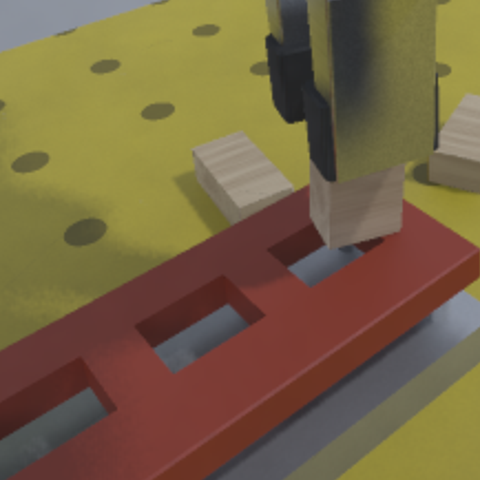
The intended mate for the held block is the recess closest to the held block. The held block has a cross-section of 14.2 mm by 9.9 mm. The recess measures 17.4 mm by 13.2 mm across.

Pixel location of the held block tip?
(354, 224)

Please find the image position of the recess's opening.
(325, 245)

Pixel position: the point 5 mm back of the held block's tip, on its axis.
(355, 203)

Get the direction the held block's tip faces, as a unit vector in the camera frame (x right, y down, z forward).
[-0.02, 0.88, 0.48]

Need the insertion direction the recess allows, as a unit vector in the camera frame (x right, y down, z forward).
[0.06, 0.88, 0.47]

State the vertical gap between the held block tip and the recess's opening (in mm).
1

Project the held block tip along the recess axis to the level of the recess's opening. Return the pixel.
(354, 227)

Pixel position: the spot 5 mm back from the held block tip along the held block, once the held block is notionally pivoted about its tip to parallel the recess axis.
(353, 202)

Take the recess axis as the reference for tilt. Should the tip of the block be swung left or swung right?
It should be swung right.

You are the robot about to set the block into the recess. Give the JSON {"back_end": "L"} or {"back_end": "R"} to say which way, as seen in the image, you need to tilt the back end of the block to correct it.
{"back_end": "L"}

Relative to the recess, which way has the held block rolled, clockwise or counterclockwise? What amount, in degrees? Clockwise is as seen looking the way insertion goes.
17.5° clockwise

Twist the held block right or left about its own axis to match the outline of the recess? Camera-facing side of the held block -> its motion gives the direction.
right

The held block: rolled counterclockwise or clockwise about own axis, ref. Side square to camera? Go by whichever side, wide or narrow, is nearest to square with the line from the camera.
counterclockwise

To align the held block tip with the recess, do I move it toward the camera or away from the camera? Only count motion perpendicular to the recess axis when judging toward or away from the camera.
toward
